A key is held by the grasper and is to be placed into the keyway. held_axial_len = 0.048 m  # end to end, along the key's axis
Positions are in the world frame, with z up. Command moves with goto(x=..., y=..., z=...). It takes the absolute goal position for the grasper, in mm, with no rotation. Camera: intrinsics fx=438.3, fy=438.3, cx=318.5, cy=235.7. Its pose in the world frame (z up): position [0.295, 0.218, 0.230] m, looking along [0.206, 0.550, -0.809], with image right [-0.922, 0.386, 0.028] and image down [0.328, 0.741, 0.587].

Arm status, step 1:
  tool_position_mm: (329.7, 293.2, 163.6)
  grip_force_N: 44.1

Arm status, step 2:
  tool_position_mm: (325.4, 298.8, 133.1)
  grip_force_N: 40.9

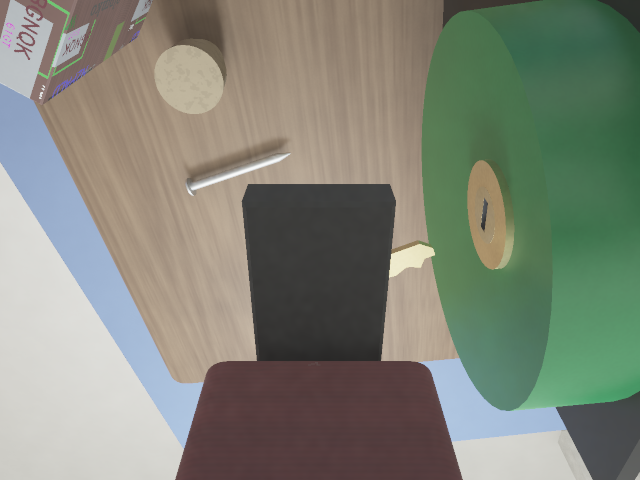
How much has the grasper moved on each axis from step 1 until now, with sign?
(-4.3, 5.6, -30.5)

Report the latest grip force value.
40.9 N

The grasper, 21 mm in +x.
goto(x=346.4, y=298.8, z=133.1)

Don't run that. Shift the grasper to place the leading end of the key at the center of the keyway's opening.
goto(x=311.9, y=286.9, z=141.0)
